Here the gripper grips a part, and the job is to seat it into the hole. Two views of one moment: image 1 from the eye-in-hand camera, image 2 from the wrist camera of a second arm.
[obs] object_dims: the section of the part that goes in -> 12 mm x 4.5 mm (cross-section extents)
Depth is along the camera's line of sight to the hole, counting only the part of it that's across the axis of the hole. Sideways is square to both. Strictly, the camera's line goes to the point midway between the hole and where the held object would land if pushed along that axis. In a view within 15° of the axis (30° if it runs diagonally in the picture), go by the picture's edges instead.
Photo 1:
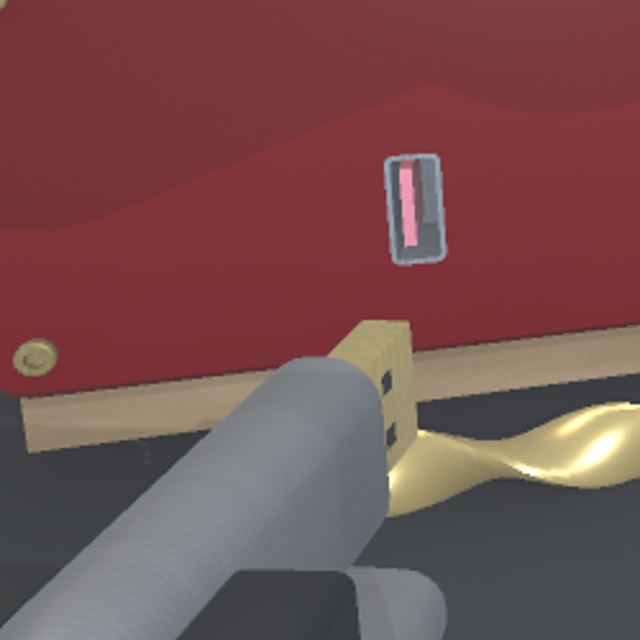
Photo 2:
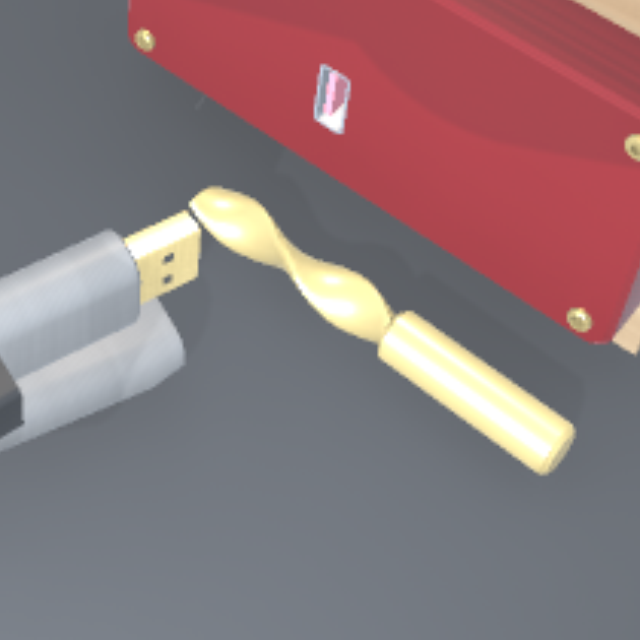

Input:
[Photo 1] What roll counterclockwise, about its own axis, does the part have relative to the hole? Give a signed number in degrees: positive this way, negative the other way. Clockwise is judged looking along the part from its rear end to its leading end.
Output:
0.0
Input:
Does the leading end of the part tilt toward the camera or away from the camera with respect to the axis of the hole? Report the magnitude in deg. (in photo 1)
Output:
Toward, 5.2 degrees
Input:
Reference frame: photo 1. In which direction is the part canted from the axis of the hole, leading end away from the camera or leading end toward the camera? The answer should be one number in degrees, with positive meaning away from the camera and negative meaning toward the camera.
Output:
-5.2
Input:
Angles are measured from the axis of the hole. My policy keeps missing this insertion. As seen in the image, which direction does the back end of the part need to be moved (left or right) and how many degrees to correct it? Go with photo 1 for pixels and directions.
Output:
Right, 17.7 degrees
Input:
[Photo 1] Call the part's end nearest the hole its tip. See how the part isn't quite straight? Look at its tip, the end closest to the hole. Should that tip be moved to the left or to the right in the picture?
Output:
Left
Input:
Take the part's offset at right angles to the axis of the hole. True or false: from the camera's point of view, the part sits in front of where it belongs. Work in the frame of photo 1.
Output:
False
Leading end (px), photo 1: (391, 378)
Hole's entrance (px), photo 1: (415, 209)
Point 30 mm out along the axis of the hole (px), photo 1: (391, 315)
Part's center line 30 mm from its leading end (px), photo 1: (212, 579)
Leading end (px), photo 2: (192, 243)
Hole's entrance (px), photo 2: (331, 99)
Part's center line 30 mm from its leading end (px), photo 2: (18, 325)
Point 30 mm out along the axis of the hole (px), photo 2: (215, 206)
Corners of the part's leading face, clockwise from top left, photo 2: (186, 209), (202, 229), (198, 277), (183, 257)
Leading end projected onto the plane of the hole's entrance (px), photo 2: (330, 116)
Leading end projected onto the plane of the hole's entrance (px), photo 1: (420, 239)
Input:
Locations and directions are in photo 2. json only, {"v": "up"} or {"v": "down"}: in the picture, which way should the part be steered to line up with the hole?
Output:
{"v": "up"}
